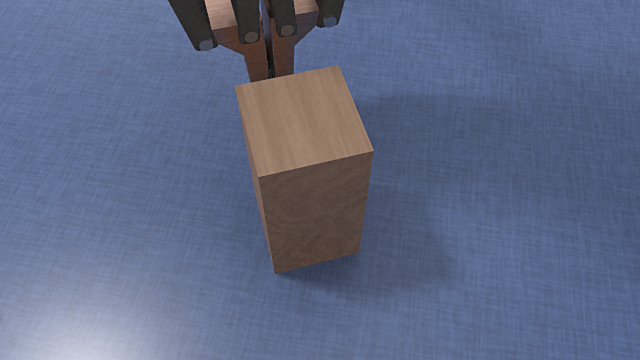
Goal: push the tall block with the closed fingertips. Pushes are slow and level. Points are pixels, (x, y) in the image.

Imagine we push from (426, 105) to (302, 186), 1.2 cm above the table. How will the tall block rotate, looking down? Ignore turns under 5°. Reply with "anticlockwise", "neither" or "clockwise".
anticlockwise

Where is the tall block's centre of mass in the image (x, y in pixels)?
(303, 178)
